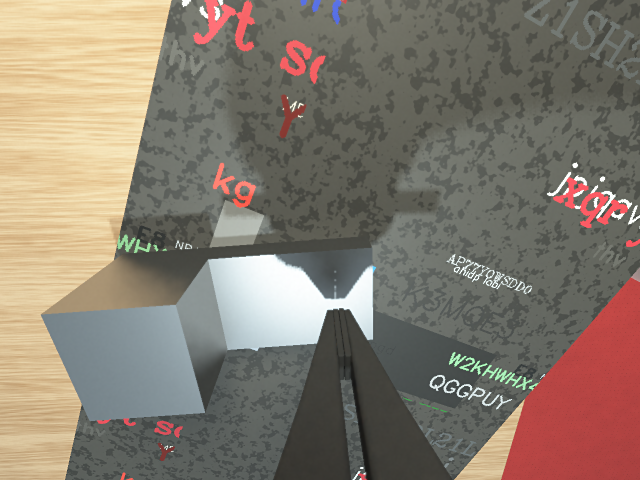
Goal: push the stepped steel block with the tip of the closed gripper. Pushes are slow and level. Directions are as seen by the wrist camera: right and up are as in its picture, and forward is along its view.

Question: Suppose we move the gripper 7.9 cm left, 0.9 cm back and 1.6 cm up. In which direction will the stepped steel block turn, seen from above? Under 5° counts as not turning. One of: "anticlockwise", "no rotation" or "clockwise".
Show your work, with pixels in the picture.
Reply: The push goes from [338, 318] to [148, 284].
In the picture, it goes mostly left.
The center of mass is at [205, 314]. Projected to the push's height, it's at [198, 328].
The push's line passes above the center of mass.
Pushing left, above the center of mass, turns it counterclockwise.
Answer: anticlockwise

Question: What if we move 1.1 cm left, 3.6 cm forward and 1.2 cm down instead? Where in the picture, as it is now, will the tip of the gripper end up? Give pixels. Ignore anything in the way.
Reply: [314, 324]
